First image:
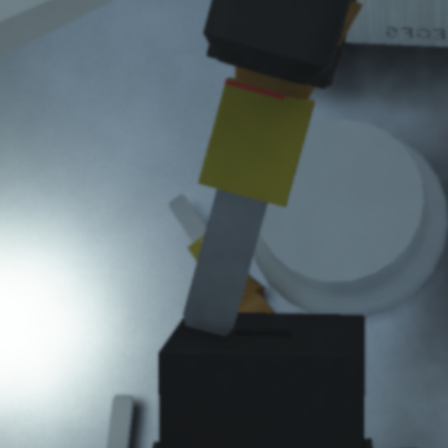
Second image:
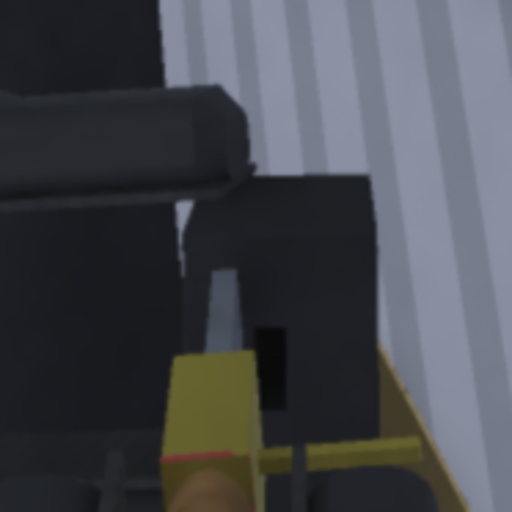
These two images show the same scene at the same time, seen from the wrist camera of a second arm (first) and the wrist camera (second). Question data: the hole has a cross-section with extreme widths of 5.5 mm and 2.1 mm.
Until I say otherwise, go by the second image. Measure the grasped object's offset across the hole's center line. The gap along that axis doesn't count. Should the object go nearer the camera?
No

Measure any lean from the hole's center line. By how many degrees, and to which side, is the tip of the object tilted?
3° to the left

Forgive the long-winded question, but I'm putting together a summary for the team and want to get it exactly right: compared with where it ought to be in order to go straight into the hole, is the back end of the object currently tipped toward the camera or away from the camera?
Away

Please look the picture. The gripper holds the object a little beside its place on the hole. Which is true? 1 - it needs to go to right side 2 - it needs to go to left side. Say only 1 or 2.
1

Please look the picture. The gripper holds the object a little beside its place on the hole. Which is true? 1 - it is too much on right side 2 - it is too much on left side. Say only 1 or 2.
2

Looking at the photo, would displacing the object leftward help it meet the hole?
No

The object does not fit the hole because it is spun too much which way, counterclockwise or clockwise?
counterclockwise

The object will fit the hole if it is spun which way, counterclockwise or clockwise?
clockwise

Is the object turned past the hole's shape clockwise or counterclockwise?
counterclockwise
